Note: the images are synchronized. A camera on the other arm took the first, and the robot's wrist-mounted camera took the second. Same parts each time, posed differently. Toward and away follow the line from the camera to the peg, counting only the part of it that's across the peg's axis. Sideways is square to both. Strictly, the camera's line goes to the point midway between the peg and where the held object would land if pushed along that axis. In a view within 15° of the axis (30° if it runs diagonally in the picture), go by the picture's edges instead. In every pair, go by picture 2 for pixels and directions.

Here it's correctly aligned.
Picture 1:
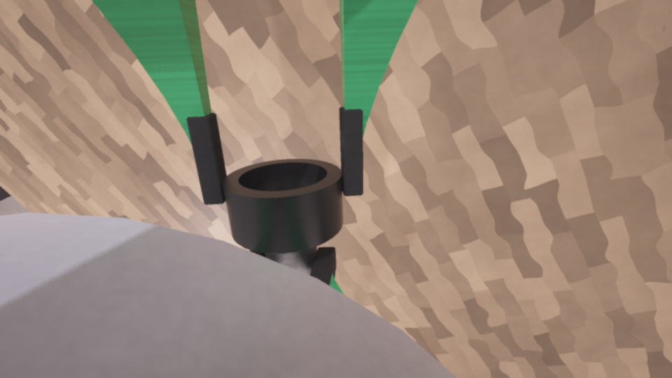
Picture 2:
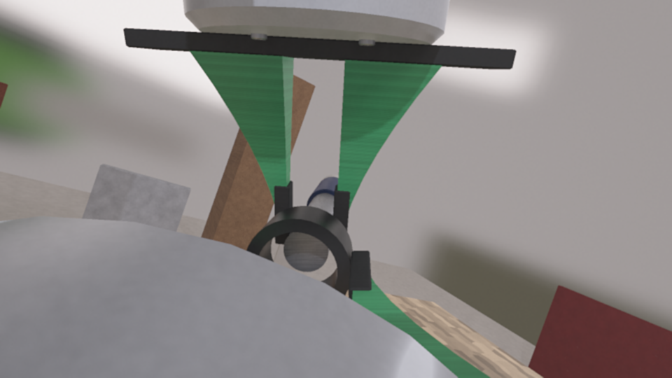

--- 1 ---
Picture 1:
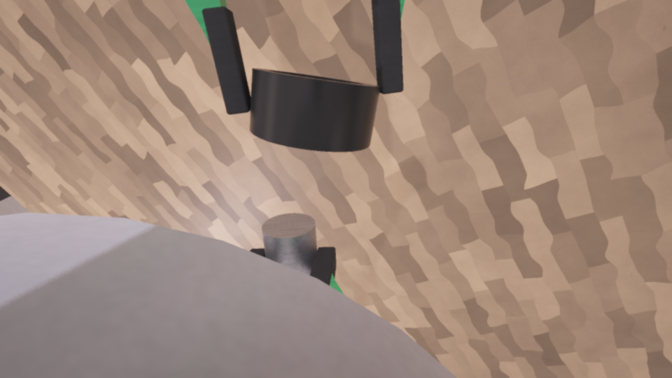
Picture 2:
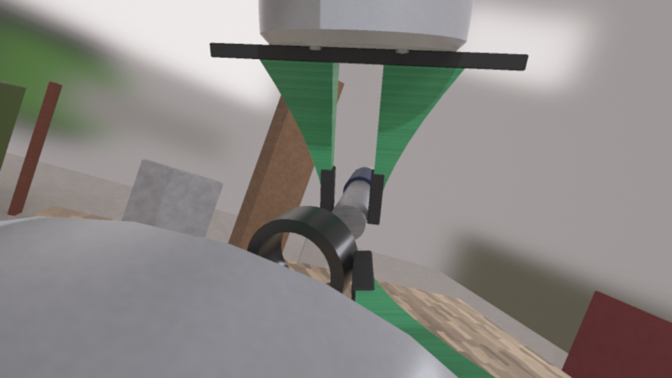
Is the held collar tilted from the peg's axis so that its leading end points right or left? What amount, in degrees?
Right, 9 degrees

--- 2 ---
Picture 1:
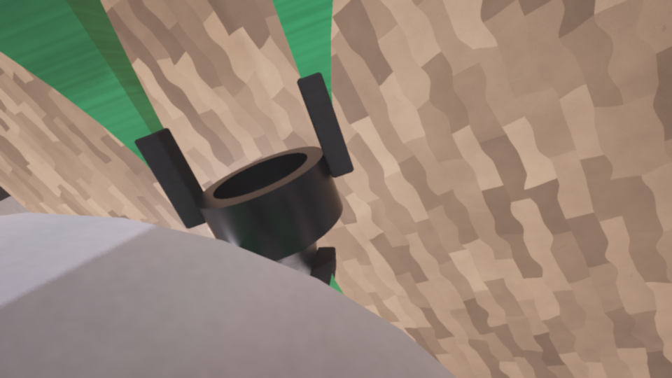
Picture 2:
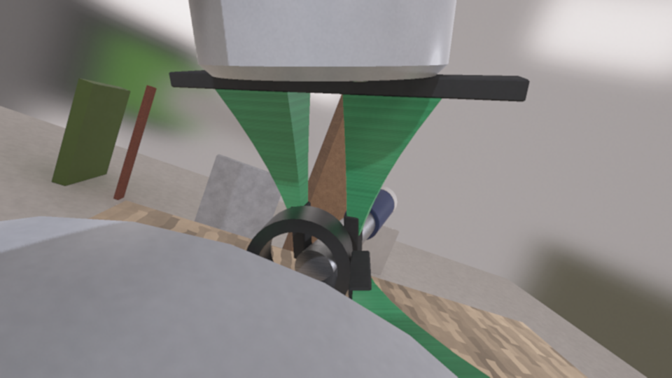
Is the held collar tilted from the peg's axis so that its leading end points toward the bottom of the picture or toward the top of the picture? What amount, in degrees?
Up, 11 degrees

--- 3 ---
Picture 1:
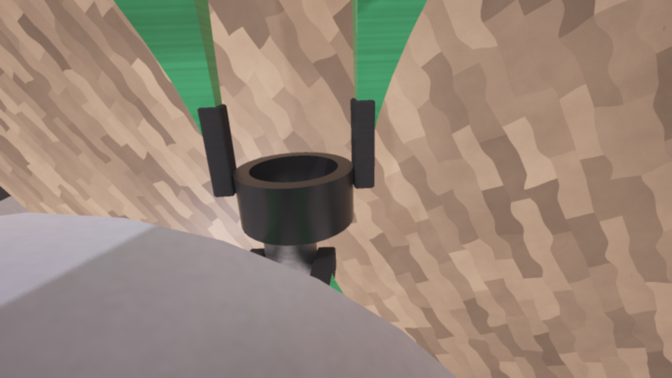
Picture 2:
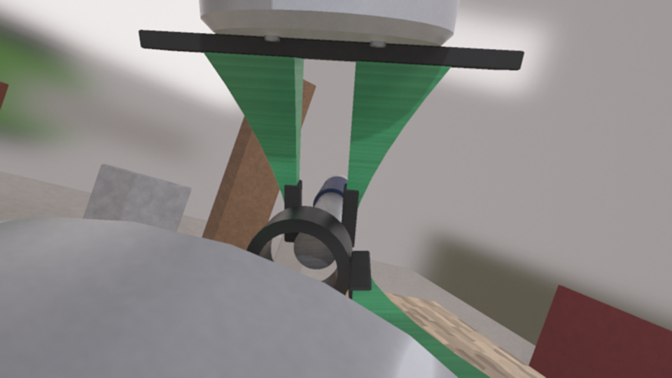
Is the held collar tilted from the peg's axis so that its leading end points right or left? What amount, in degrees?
0 degrees

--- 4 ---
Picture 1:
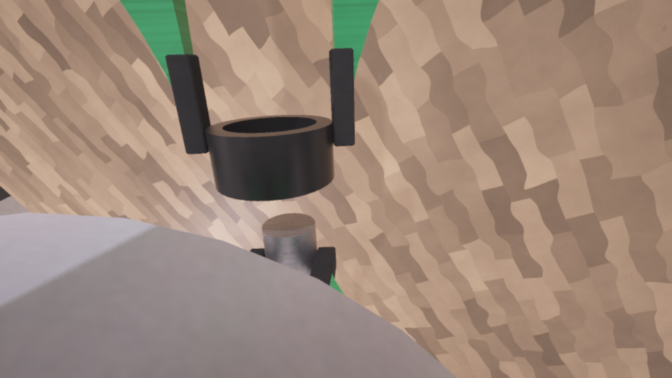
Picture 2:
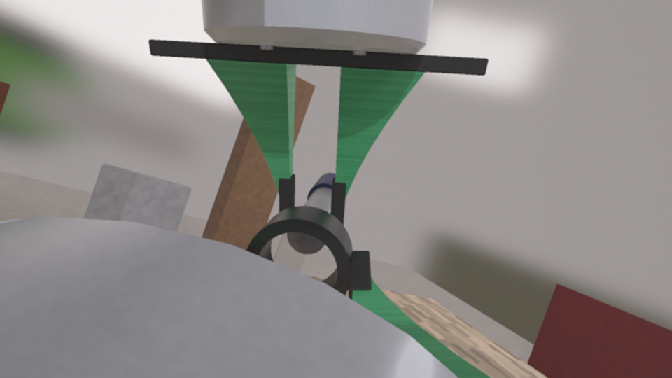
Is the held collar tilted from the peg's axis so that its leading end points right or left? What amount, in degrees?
0 degrees
